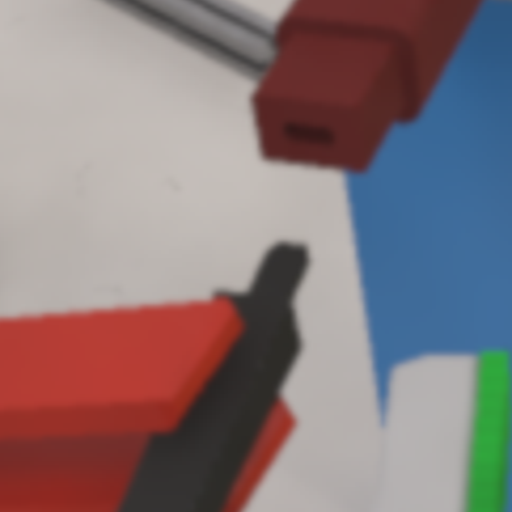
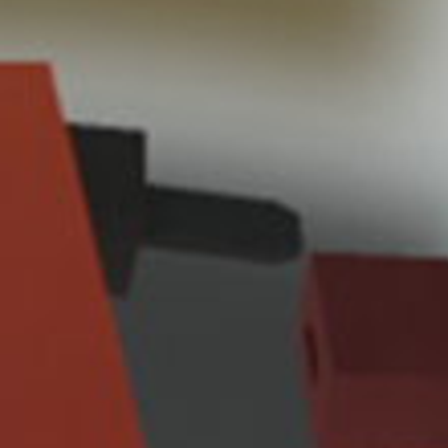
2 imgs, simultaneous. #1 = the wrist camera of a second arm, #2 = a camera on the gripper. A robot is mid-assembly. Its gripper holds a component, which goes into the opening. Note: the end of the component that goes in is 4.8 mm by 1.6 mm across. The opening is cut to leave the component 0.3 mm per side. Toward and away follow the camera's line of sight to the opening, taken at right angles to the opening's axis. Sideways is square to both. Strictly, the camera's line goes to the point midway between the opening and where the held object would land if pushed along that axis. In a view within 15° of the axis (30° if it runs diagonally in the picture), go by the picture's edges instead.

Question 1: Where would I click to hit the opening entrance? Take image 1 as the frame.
(308, 134)
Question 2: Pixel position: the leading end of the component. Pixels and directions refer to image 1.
(293, 246)
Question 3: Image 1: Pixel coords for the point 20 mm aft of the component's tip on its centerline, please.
(226, 390)
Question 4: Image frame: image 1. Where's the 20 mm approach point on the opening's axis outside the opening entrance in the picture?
(230, 259)
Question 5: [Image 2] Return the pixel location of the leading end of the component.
(299, 235)
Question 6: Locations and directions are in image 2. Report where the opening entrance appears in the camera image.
(312, 350)
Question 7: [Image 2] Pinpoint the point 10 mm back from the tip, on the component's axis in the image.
(145, 214)
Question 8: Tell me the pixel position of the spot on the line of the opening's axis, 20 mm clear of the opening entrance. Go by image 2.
(25, 336)
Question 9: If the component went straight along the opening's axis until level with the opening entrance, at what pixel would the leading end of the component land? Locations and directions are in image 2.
(346, 237)
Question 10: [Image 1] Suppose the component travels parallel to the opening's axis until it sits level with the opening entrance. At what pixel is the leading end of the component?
(303, 228)
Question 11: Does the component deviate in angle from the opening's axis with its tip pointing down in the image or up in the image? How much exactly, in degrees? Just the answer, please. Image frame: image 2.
down, 5°
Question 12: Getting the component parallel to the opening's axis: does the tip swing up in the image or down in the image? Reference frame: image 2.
up
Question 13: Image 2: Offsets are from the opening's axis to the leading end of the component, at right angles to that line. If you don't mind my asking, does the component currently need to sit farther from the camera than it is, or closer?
farther
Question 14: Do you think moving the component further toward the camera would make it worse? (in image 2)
Yes
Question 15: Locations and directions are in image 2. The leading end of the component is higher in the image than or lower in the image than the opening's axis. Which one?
higher
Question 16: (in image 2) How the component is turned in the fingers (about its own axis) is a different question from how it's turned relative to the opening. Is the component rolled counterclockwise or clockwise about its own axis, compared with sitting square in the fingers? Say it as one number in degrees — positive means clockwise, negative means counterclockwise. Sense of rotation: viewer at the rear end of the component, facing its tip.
20
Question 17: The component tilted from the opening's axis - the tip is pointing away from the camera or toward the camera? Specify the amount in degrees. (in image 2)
away, 2°
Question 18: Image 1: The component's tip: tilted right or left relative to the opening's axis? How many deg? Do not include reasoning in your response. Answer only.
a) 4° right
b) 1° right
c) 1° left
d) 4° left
d
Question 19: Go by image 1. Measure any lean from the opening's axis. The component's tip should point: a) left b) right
b
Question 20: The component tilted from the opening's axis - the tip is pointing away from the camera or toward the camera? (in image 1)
toward
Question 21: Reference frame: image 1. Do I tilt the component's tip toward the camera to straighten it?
No.
